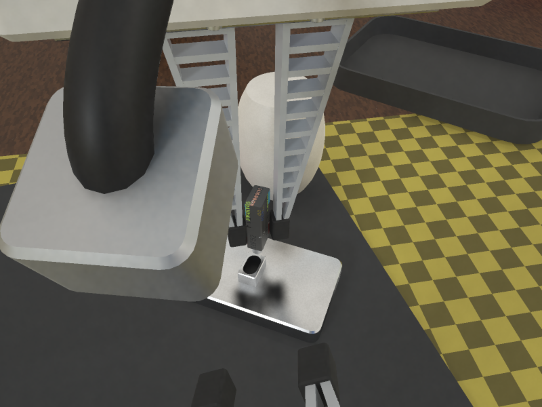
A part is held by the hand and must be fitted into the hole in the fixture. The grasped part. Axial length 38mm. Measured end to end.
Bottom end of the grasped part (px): [258, 246]
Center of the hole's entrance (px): [251, 264]
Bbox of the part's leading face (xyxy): [252, 238, 265, 253]
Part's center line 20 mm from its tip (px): [258, 221]
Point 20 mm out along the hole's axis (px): [250, 241]
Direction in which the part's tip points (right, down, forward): [0.00, 0.71, 0.70]

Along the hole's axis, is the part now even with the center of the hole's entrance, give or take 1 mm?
No
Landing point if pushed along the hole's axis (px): [259, 256]
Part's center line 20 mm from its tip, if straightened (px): [258, 221]

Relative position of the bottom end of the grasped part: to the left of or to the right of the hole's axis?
Right

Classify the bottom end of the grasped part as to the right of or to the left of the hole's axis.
Right

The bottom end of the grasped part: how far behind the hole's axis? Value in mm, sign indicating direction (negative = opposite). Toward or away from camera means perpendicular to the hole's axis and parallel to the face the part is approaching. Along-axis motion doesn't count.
6

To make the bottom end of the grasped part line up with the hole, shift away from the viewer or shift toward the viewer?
Toward

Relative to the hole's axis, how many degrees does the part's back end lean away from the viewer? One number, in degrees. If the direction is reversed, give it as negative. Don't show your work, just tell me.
0

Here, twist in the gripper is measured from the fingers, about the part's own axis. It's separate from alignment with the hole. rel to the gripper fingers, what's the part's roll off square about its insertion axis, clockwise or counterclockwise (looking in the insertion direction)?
clockwise

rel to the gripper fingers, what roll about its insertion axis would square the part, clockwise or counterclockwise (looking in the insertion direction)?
counterclockwise

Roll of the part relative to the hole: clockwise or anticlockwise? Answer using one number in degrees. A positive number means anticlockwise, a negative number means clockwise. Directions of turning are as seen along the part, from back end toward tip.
3

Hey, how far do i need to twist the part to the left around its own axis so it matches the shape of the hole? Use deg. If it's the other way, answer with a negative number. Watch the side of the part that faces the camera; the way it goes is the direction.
3
